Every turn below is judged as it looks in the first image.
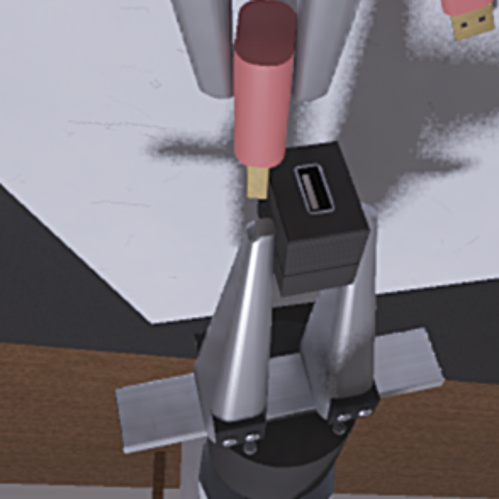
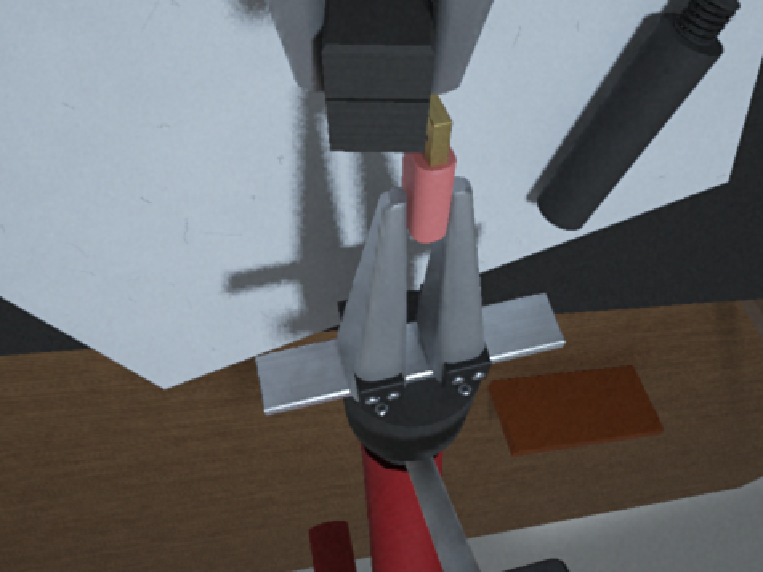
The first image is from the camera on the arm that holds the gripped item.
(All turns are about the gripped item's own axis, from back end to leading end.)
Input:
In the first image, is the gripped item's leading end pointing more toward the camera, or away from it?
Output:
away
